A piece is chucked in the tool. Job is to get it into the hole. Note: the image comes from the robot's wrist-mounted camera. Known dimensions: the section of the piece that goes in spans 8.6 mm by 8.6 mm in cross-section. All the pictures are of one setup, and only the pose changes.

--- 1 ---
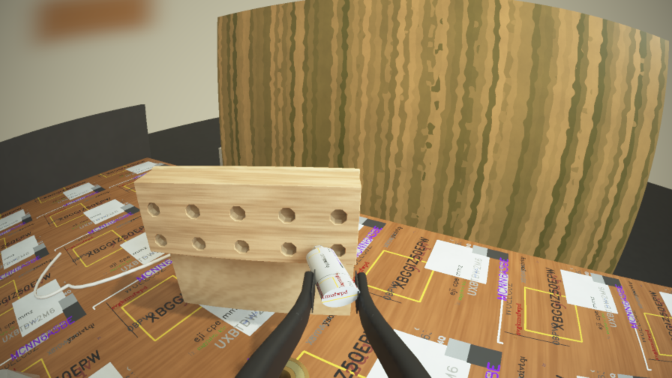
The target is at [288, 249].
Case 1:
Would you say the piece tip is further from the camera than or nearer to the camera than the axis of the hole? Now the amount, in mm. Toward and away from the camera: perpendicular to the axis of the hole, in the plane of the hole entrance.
nearer, 4.4 mm

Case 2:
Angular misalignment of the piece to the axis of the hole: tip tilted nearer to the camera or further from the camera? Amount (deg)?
further, 16°

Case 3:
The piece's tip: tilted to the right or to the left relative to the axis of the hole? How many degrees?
left, 10°
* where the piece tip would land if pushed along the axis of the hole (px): [318, 249]

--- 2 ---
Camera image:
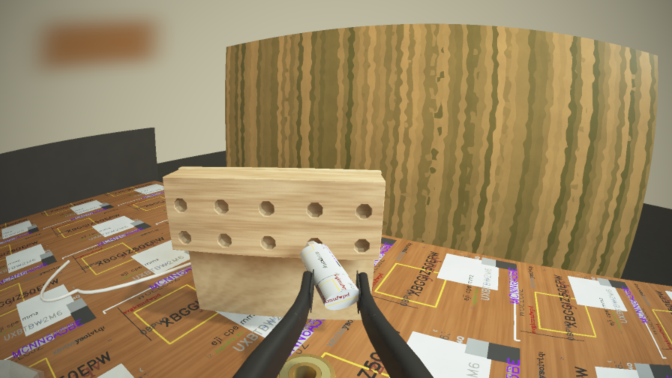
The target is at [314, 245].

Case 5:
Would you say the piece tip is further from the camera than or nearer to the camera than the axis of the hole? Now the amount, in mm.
nearer, 3.8 mm

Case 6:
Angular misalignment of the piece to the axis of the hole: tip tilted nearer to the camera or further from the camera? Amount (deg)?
further, 5°

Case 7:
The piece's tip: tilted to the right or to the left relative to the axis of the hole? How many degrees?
left, 17°
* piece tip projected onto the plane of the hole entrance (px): [312, 239]

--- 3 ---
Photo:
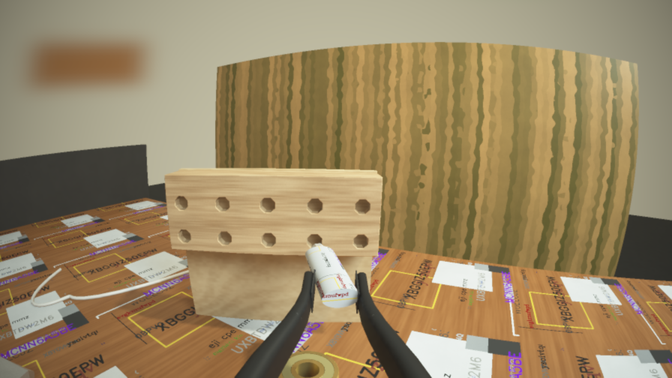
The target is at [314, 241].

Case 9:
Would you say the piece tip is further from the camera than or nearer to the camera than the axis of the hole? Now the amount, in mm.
nearer, 0.2 mm

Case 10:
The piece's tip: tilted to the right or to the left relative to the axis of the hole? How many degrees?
left, 11°
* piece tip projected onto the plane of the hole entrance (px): [317, 241]

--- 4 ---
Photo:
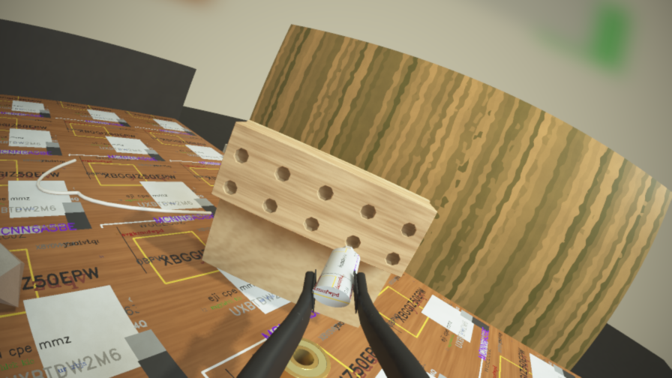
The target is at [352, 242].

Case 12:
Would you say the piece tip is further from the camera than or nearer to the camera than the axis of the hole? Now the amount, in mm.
nearer, 1.9 mm

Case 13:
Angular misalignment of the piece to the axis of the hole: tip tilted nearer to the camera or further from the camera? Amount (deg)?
further, 5°

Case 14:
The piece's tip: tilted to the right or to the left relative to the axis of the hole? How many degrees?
right, 6°
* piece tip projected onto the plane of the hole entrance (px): [347, 239]

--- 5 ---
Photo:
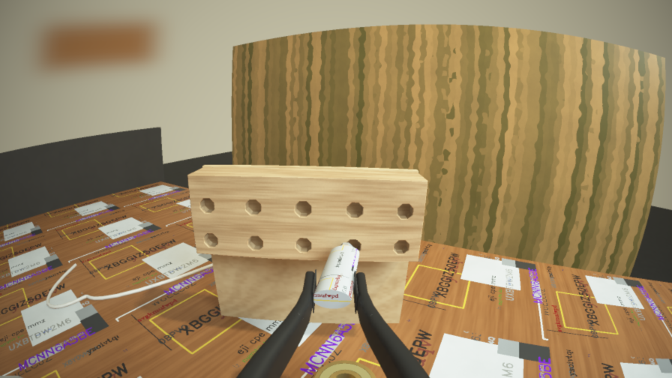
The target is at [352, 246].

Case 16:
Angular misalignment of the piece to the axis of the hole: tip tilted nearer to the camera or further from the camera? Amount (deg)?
further, 4°

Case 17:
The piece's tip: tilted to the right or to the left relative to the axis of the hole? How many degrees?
right, 7°
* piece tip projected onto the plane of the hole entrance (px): [346, 247]

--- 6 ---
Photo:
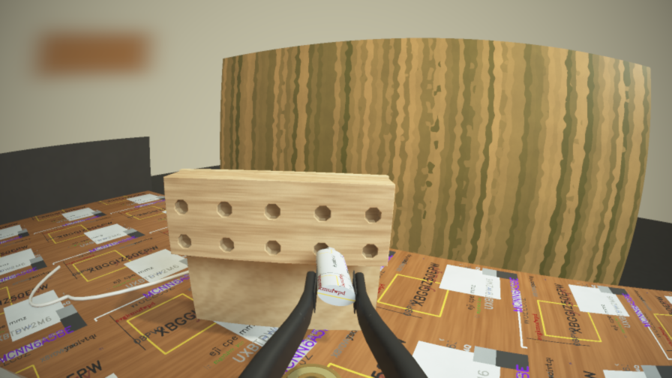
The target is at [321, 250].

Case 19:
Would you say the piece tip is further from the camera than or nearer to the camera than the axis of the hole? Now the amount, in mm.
further, 1.1 mm

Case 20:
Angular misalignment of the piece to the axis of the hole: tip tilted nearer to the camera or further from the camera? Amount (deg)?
further, 6°

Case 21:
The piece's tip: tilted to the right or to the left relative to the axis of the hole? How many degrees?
left, 3°
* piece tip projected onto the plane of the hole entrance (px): [329, 251]
